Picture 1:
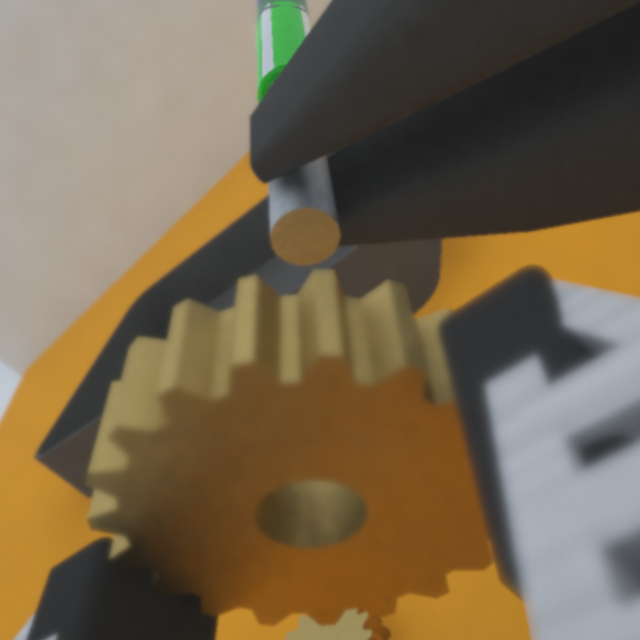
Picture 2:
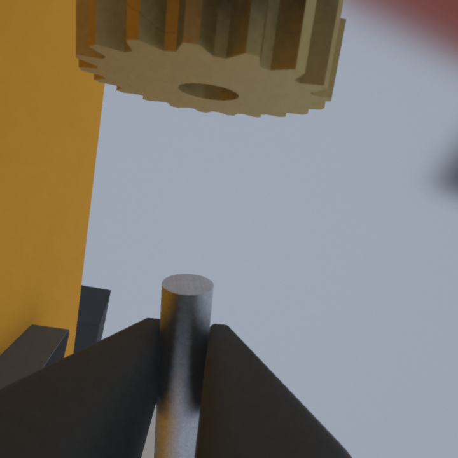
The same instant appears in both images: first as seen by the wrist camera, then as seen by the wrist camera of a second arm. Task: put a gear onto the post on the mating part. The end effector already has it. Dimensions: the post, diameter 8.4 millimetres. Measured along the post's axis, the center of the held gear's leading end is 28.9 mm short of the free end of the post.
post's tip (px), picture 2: [188, 283]
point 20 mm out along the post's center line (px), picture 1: [317, 354]
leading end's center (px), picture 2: [208, 92]
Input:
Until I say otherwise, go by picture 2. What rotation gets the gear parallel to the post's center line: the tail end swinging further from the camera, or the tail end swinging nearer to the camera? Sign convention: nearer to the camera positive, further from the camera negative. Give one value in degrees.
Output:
1
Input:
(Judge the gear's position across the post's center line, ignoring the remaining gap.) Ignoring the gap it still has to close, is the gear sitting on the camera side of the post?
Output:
No
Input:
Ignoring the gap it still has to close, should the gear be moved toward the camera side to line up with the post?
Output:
Yes
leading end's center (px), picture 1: [307, 426]
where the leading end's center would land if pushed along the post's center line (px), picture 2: [194, 281]
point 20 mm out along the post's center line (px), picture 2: [196, 156]
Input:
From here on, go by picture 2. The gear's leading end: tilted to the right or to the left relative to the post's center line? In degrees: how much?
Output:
left, 1°
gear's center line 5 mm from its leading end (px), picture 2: [212, 53]
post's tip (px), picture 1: [305, 237]
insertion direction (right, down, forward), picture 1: [-0.06, -0.60, 0.80]
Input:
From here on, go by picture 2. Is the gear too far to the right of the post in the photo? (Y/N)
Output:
Y
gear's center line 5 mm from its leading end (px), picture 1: [309, 474]
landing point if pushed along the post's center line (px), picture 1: [293, 236]
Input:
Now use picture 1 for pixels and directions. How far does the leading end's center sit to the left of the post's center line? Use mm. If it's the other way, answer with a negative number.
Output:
1.4
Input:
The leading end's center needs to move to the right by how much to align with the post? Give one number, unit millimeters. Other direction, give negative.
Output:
1.4
